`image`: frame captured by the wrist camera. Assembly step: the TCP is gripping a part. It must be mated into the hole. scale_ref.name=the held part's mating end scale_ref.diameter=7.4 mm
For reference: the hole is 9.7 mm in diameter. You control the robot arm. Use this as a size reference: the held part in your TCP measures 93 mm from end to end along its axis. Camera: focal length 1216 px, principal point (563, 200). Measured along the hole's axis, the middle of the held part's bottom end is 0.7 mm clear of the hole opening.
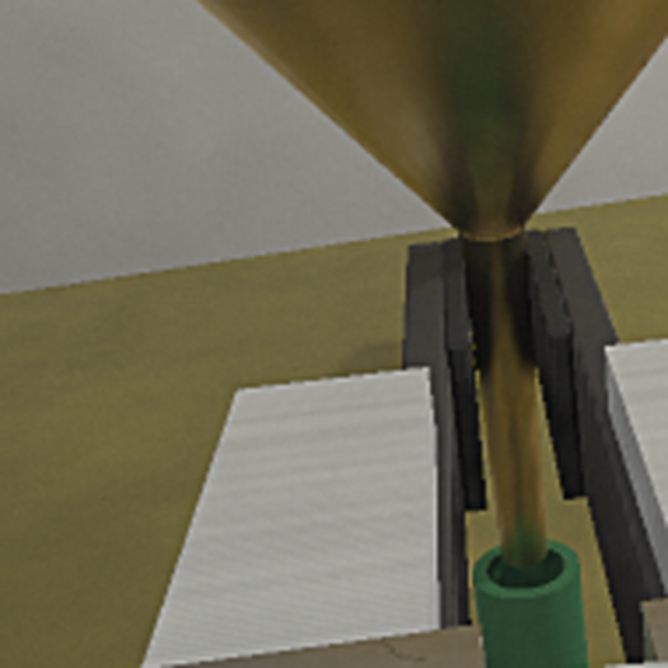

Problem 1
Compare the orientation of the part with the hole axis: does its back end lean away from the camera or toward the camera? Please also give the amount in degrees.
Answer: 12 deg toward

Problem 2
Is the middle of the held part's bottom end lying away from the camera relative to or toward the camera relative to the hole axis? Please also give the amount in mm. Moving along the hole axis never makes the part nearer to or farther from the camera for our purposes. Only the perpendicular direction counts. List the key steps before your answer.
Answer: Lower end at (524, 550), hole at (525, 567)
Gap along the axis ≈ 0.7 mm
Pushed straight in, it lands at (524, 556)
Its miss has a component of 11.2 px away from the camera
Scale that way ≈ 4.38 px/mm
Offset = 11.2 / 4.38 = 2.6 mm
Answer: 2.6 mm away

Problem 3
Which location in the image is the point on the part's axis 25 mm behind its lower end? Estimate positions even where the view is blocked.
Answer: (507, 387)

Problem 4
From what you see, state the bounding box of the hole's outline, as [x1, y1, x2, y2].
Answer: [487, 546, 564, 589]

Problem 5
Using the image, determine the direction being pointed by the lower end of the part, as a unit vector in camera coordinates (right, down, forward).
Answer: [0.06, 0.89, 0.45]

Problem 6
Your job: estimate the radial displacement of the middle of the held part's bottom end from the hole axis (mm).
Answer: 2.6
